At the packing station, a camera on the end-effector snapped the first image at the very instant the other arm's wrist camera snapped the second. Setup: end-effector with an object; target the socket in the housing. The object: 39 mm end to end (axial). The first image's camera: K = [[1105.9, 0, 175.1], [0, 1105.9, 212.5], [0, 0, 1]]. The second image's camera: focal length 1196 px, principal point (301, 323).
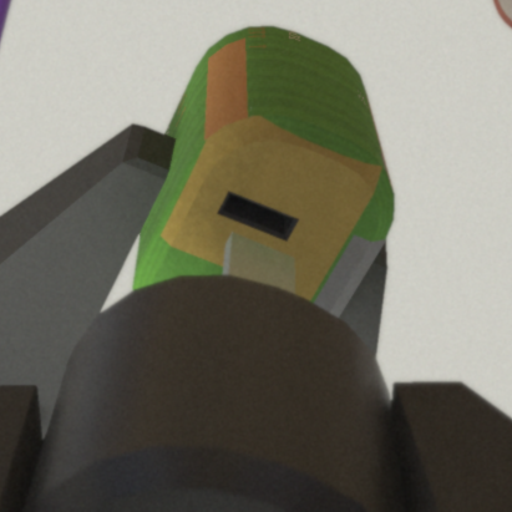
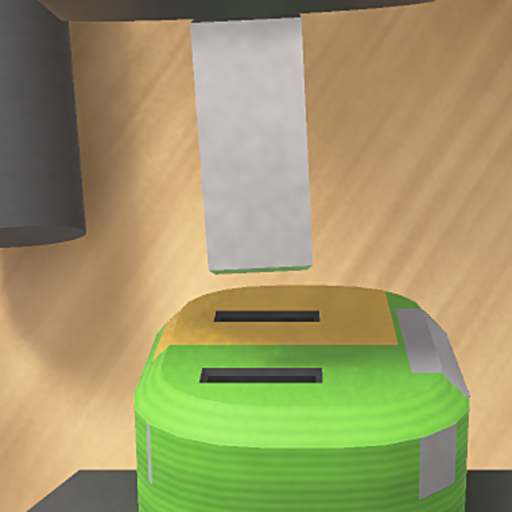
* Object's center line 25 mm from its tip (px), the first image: (217, 480)

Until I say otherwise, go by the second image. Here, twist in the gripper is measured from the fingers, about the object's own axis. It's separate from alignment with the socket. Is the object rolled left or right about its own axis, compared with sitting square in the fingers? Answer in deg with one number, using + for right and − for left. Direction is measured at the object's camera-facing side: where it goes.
-24
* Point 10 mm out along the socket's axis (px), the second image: (263, 197)
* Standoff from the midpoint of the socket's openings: 6.6 mm

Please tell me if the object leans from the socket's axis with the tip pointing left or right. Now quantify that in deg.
Right, 3°
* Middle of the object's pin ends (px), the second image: (263, 246)

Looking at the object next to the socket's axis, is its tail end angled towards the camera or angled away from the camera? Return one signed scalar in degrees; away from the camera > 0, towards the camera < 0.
0

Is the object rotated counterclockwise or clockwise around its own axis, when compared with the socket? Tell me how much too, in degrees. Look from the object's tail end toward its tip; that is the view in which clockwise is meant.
0°
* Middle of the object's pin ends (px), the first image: (232, 301)
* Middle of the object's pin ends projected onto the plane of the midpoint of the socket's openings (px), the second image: (264, 342)
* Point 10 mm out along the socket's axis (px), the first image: (231, 324)

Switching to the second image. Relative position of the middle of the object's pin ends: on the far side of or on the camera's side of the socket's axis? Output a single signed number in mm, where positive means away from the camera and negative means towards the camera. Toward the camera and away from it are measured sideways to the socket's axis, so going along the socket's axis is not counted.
0.2

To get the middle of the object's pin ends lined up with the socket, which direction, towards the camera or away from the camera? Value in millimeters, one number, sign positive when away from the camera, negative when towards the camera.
-0.2

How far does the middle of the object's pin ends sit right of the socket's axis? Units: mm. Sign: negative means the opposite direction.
0.0
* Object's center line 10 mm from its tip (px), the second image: (254, 93)
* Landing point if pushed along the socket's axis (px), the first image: (232, 264)
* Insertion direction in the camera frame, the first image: [0.04, -0.49, 0.87]
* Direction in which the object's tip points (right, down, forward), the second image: [0.05, 0.95, 0.29]
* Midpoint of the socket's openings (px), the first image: (231, 266)
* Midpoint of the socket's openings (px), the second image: (264, 343)

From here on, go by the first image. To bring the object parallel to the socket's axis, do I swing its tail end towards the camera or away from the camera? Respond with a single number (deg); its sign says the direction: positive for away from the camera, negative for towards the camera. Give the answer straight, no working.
1
